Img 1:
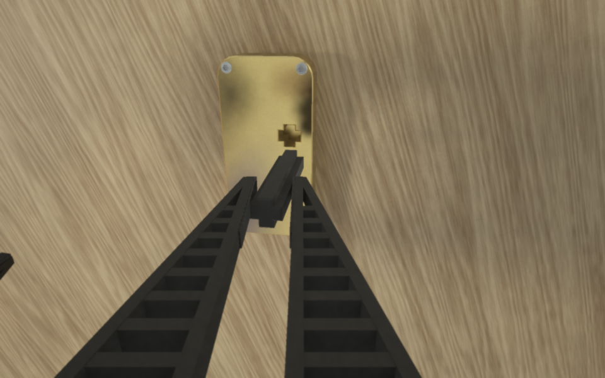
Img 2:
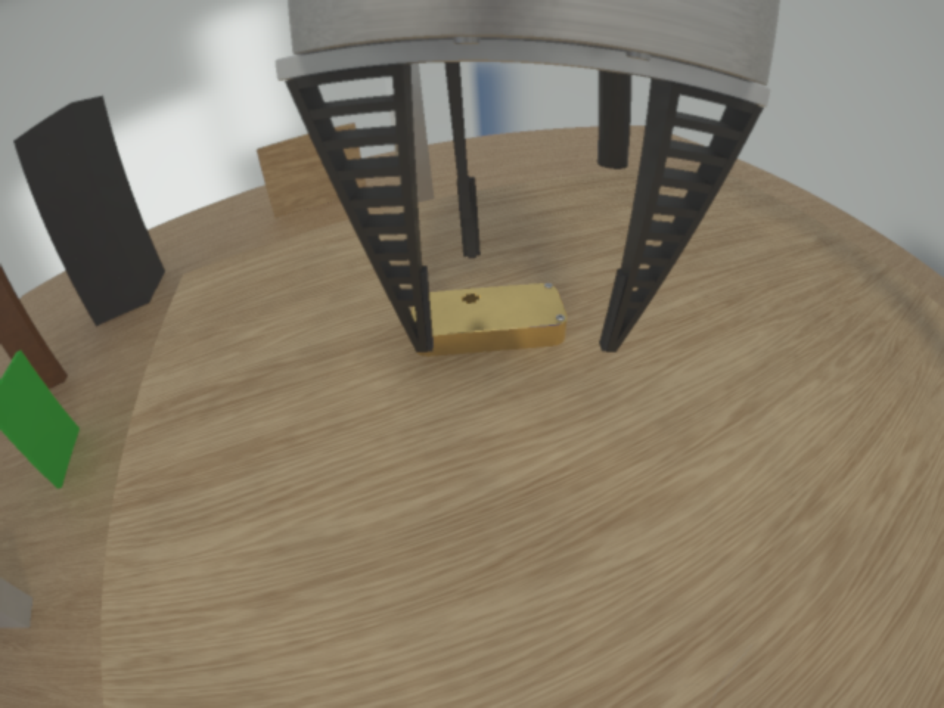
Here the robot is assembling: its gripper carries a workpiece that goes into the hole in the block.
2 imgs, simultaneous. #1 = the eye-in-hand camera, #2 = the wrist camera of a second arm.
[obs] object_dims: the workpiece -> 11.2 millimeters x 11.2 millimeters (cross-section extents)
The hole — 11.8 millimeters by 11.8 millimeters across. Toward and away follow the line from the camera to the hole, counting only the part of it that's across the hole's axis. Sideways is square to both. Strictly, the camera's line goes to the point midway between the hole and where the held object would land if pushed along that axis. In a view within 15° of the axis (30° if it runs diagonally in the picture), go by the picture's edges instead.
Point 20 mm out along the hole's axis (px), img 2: x=468, y=272
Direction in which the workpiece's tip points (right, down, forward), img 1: [0.14, -0.40, 0.91]

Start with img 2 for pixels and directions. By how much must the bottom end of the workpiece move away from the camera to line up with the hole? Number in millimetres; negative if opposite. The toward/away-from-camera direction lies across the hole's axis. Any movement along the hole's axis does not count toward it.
-6

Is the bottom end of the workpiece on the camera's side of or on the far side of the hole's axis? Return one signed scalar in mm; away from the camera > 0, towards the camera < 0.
+6
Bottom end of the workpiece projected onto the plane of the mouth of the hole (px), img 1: x=300, y=142
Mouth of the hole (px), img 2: x=470, y=298
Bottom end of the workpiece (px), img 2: x=471, y=255

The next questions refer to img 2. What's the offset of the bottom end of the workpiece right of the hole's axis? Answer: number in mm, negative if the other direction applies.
+3

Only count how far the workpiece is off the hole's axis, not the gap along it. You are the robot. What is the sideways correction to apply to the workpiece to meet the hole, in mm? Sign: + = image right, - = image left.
-3 mm
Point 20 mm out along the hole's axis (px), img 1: x=281, y=148
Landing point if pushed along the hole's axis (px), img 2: x=474, y=292
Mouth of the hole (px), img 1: x=289, y=136
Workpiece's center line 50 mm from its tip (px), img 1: x=267, y=210
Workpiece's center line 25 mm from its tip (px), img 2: x=469, y=219
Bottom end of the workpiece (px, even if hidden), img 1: x=291, y=161

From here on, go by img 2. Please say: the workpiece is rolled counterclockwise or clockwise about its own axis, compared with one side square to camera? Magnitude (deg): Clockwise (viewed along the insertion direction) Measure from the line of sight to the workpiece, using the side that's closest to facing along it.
Hard to tell from this view: probably between 22° clockwise and 15° counterclockwise. A closer look or another angle would help.
